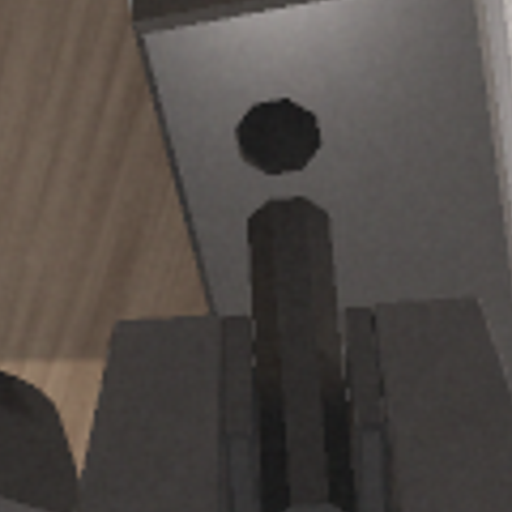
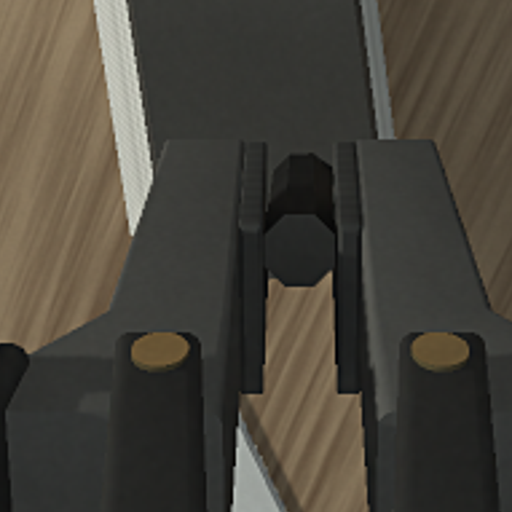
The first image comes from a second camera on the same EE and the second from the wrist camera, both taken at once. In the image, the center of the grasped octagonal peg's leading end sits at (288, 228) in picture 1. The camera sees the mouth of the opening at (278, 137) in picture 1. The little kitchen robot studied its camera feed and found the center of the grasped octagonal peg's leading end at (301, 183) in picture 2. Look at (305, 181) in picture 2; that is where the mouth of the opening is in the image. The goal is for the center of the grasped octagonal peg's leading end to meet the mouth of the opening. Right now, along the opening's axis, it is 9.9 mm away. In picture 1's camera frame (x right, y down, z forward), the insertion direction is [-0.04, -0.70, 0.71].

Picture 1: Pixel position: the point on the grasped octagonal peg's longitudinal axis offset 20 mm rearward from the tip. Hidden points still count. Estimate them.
(301, 393)
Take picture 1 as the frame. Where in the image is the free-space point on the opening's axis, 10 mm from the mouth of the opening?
(281, 198)
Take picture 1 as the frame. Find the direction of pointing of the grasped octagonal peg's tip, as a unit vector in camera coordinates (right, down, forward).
[-0.05, -0.80, 0.60]
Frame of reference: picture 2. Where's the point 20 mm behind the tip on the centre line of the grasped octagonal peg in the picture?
(300, 218)
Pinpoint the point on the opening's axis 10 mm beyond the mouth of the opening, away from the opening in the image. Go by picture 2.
(305, 208)
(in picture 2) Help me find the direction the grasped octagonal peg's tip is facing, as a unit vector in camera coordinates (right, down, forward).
[0.01, 0.01, 1.00]
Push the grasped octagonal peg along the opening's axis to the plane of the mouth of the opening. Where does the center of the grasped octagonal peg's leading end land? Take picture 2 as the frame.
(301, 158)
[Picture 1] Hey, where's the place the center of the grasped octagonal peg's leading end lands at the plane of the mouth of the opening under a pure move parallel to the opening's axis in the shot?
(285, 168)
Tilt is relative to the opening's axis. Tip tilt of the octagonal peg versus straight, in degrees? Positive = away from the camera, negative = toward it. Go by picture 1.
-8.6°
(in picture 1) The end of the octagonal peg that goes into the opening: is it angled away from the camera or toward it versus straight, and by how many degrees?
Toward the camera, 8.6°
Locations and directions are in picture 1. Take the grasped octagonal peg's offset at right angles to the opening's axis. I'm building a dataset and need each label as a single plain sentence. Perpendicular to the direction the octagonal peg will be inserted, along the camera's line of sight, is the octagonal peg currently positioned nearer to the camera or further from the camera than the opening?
It is positioned further from the camera.
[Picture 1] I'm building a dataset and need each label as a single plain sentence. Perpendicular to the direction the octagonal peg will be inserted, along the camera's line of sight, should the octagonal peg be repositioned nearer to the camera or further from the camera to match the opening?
It should be repositioned nearer to the camera.
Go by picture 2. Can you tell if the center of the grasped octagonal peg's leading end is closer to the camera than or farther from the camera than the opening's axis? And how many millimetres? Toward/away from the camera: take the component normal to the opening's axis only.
3.3 mm closer
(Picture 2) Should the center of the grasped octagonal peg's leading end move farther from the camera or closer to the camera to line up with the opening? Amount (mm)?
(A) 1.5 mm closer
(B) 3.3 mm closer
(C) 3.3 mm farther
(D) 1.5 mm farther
C
